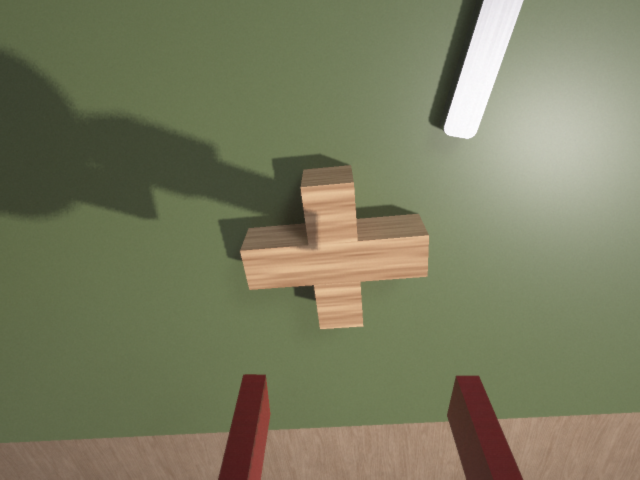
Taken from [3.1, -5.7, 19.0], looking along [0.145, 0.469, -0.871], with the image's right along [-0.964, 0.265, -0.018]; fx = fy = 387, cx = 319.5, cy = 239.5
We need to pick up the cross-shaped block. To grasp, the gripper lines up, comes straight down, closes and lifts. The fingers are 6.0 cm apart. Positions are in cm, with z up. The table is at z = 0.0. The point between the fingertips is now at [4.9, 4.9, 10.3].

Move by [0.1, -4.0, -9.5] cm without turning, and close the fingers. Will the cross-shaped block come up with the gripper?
Yes

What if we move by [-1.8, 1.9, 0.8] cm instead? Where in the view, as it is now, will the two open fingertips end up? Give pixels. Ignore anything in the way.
[335, 442] and [518, 443]

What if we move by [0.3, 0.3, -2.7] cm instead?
[272, 343] and [424, 343]

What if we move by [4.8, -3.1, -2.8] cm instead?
[129, 297] and [288, 297]

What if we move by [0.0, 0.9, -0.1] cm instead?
[277, 406] and [452, 408]
